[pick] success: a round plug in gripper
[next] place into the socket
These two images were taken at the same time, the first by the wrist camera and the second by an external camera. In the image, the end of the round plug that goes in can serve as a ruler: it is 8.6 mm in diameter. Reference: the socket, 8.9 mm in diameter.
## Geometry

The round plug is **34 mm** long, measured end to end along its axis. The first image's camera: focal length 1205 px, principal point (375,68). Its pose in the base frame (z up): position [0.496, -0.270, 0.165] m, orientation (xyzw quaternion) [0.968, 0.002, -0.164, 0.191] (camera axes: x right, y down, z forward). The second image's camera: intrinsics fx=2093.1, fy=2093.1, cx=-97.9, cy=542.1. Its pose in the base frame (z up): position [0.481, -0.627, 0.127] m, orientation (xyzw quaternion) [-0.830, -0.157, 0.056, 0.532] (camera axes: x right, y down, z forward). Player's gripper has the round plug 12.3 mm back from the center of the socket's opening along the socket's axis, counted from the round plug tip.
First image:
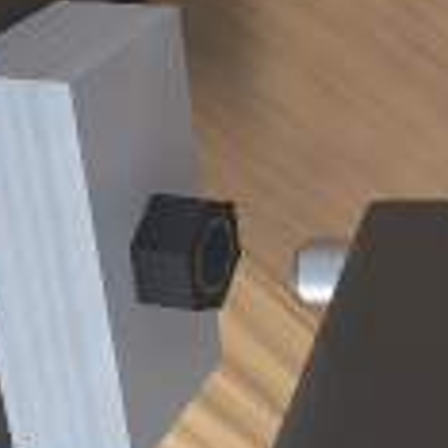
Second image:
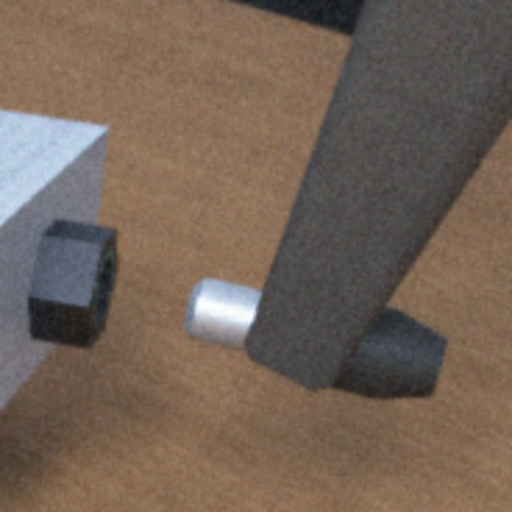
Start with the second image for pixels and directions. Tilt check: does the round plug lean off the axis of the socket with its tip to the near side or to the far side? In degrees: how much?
Near side, 4°
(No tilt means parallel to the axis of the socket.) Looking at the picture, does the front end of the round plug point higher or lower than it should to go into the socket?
higher
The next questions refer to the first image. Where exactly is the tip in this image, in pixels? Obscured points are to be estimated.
(298,269)
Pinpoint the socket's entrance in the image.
(215,255)
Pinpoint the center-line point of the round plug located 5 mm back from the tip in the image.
(334,270)
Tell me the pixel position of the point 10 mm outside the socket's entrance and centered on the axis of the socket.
(282,263)
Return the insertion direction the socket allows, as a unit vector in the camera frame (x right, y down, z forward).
[-0.95, -0.07, 0.32]
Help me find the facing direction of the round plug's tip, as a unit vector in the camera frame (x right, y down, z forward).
[-0.97, 0.01, 0.26]
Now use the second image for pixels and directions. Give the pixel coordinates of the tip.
(189,306)
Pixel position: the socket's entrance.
(103,289)
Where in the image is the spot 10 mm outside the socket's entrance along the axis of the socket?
(174,301)
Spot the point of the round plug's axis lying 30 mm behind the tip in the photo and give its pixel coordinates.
(407,359)
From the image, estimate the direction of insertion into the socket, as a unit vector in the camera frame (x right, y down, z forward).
[-0.94, -0.20, 0.26]
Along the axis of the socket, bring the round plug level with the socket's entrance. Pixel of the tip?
(102,290)
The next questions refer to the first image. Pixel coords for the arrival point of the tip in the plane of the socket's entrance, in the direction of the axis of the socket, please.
(216,258)
